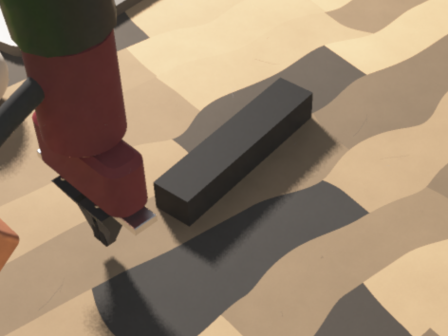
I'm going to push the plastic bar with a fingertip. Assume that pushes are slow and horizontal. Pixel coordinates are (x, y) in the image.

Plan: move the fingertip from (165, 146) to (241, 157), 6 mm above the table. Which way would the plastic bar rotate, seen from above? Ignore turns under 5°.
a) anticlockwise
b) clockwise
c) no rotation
a
